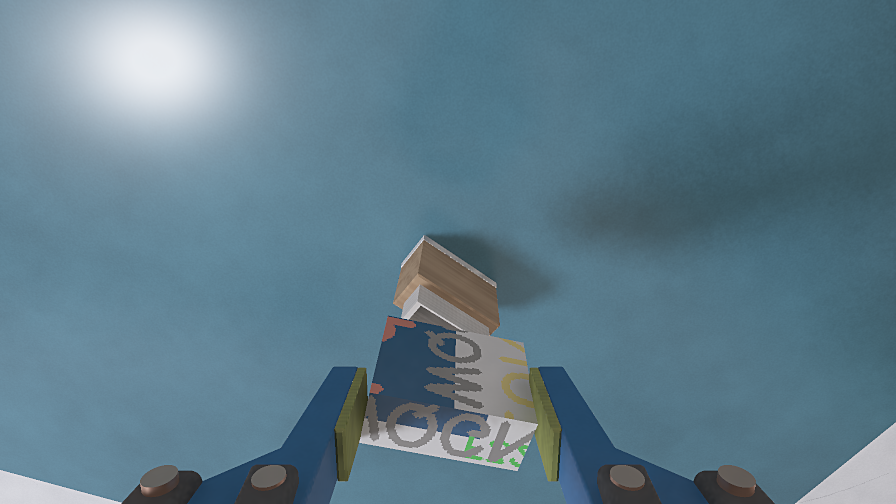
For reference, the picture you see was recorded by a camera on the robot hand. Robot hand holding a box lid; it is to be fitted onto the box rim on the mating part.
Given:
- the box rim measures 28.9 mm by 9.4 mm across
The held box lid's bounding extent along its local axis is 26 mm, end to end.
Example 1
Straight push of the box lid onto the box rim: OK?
No. Roll the box lid 24° clockwise, as seen from its back end. Move the box lid 1 mm to the left and 18 mm further from the camera. Then push it straight on.
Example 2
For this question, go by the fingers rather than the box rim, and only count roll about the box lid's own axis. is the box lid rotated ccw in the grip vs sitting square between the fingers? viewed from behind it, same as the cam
no
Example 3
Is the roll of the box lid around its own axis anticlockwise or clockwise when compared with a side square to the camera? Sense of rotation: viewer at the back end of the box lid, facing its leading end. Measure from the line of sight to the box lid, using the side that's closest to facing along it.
clockwise
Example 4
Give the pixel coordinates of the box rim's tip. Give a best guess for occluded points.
(445, 334)
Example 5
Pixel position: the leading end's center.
(449, 350)
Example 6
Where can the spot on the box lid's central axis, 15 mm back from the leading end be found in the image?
(448, 394)
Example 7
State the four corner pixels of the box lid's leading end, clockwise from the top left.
(388, 314), (523, 341), (507, 384), (378, 359)
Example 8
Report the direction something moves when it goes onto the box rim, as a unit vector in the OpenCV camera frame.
[0.03, -0.47, 0.88]
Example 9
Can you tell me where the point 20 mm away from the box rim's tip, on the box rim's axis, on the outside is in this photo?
(443, 377)
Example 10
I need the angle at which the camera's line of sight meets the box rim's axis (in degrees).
38°
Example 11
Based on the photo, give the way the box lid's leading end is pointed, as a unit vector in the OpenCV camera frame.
[0.03, -0.46, 0.89]
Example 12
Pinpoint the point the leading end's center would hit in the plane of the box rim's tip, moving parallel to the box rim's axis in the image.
(452, 286)
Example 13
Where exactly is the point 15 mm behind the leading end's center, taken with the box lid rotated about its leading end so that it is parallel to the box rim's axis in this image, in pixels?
(447, 395)
